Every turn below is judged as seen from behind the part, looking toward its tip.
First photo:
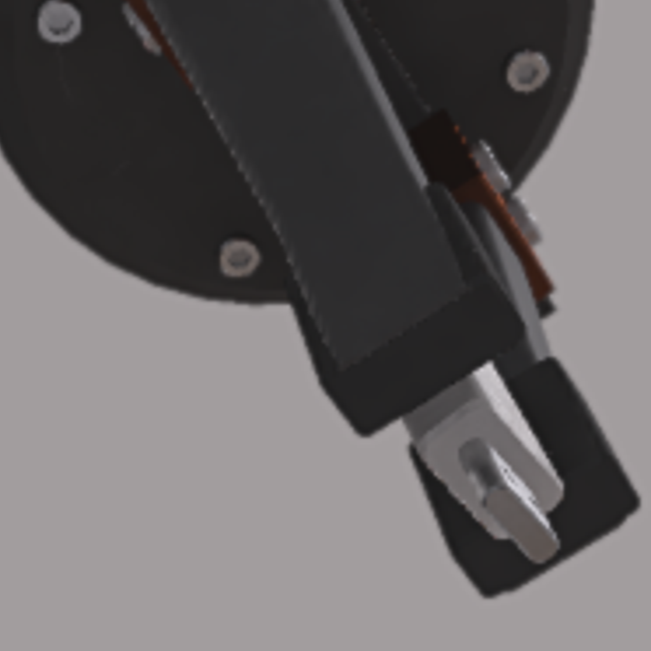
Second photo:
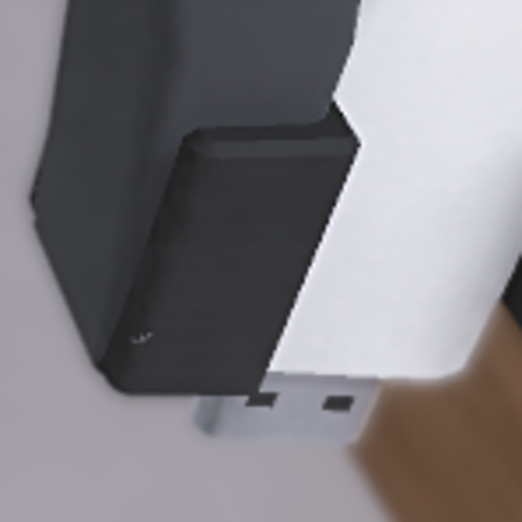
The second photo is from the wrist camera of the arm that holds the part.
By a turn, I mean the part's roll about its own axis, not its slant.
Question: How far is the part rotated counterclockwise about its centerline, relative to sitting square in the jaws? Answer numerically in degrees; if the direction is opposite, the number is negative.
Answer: -5
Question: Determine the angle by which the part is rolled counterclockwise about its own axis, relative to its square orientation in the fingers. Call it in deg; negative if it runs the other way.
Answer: -5
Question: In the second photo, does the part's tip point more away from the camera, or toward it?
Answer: away
